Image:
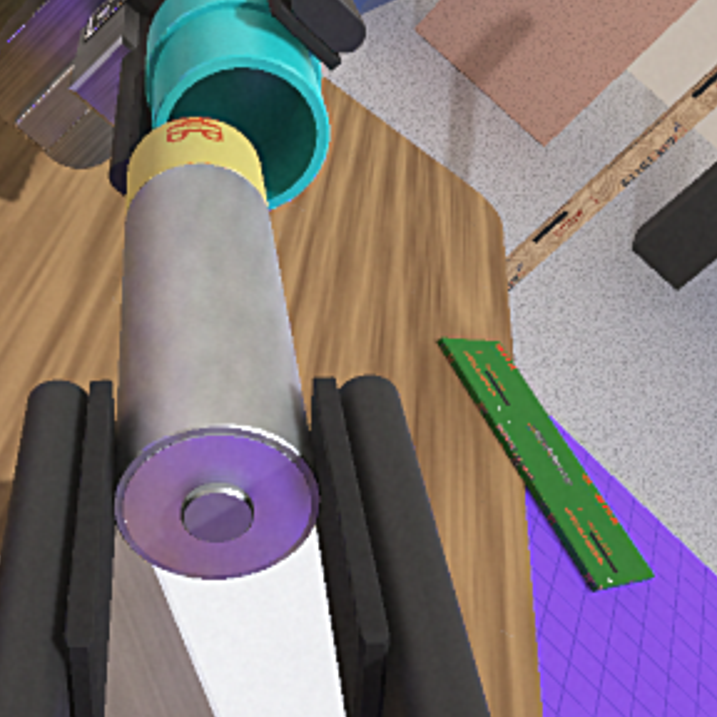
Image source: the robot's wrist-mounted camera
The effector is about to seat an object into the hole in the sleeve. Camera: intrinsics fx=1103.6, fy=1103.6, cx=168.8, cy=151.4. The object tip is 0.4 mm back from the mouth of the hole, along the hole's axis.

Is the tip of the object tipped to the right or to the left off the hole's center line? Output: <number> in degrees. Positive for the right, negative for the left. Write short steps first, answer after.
Tip at [194, 176]
50 mm back along its center line: [208, 380]
If it were straight, that would be at [202, 372]
The difference has a component of 5.3 px to the right
At about 8.61 px/mm, that's 5.3 / 8.61 = 0.6 mm
Its rear end leans asin(0.6 / 50) = 1° that way, so its tip points to the left
So: -1
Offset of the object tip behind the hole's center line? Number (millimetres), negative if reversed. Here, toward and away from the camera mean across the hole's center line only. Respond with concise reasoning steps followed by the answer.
Tip at [194, 176], hole at [240, 138]
Gap along the axis ≈ 0.4 mm
Pushed straight in, it lands at [194, 175]
Its miss has a component of 32.8 px away from the viewer
Scale that way ≈ 5.77 px/mm
Offset = 32.8 / 5.77 = 5.7 mm
So: 5.7
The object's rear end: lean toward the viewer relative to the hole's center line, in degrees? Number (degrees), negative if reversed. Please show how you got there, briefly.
Tip at [194, 176]
50 mm back along its center line: [208, 380]
If it were straight, that would be at [202, 372]
The difference has a component of 8.7 px away from the viewer
At about 7.01 px/mm, that's 8.7 / 7.01 = 1.2 mm
Its rear end leans asin(1.2 / 50) = 1° that way, so its tip points toward the viewer
So: -1
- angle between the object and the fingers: 1 degree
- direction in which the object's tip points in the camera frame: [-0.01, -0.45, 0.89]
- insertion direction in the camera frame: [0.00, -0.43, 0.90]
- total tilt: 2 degrees
